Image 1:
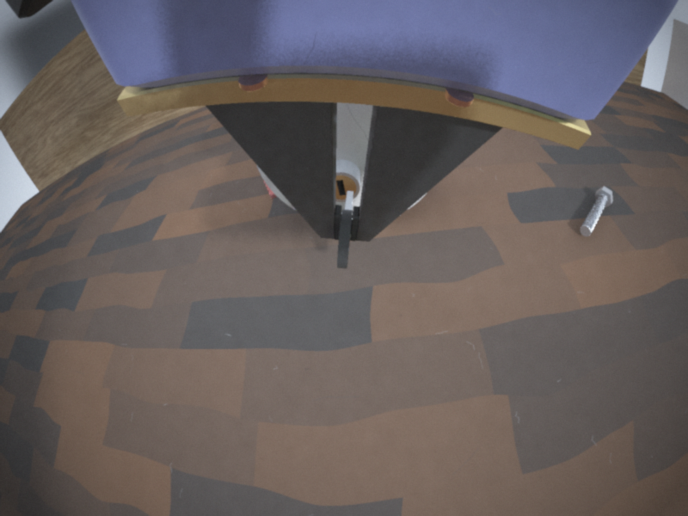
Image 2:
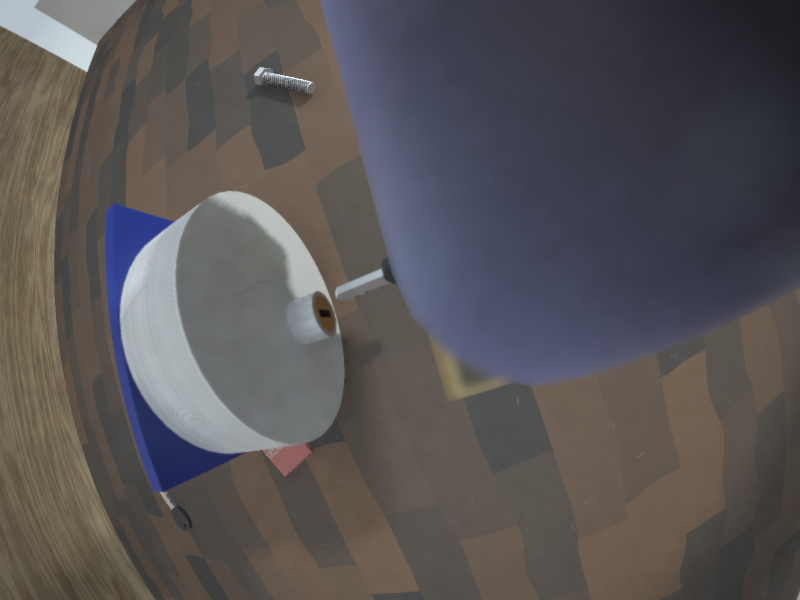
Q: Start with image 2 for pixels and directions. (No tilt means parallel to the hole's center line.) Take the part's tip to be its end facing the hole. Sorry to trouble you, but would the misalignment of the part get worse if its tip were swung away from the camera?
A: Yes

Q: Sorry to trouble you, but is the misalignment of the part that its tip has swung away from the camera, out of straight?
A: Yes

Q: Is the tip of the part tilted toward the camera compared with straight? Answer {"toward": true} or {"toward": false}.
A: {"toward": false}

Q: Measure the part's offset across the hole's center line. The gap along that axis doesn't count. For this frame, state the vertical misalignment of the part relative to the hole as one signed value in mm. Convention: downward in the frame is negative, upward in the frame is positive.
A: +4 mm

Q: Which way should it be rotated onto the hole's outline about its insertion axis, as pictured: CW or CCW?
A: CCW

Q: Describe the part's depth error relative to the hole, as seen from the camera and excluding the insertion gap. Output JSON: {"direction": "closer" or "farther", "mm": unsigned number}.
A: {"direction": "farther", "mm": 1}
